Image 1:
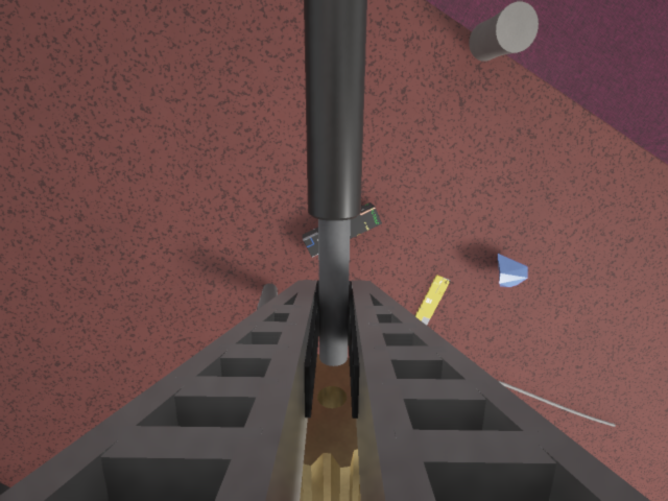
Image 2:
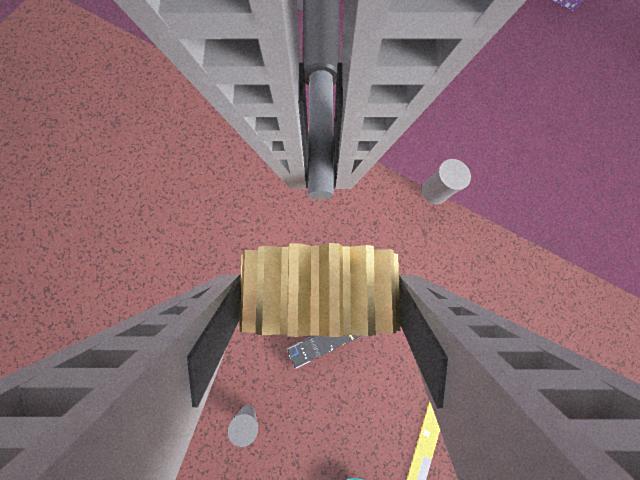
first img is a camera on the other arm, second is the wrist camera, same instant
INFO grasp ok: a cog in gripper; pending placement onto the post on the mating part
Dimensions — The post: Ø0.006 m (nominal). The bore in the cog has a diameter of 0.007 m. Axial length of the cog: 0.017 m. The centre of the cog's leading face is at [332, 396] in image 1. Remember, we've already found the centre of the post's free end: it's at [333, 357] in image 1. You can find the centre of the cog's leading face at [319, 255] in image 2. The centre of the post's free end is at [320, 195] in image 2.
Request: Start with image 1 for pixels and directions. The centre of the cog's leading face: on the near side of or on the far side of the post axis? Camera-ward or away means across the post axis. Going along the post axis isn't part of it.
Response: Far side
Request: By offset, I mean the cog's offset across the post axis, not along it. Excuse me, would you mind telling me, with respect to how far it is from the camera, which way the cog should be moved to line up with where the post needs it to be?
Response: Nearer the camera
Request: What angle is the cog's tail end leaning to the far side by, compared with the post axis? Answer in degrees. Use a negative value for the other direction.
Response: +3
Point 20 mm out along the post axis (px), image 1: [333, 428]
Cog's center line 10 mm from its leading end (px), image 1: [331, 427]
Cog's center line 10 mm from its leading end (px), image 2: [319, 298]
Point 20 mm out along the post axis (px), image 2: [320, 279]
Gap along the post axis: 0.0139 m
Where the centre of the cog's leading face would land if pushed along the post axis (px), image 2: [319, 200]
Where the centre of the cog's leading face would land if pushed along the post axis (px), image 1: [332, 347]
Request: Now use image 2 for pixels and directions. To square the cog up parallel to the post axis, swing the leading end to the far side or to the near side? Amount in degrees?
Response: 3° to the far side
